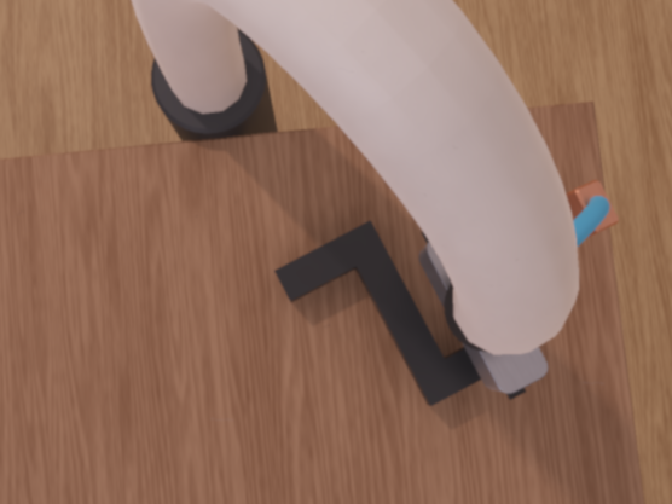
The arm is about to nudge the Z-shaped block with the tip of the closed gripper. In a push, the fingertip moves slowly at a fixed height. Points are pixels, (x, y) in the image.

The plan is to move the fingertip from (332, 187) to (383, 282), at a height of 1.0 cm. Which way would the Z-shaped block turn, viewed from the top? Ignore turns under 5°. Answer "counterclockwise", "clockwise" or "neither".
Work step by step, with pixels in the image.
In the image, it goes mostly down.
The center of mass is at (399, 313).
The push's line passes through the center of mass.
Pushing down, through the center of mass, slides it with almost no turn.
Answer: neither
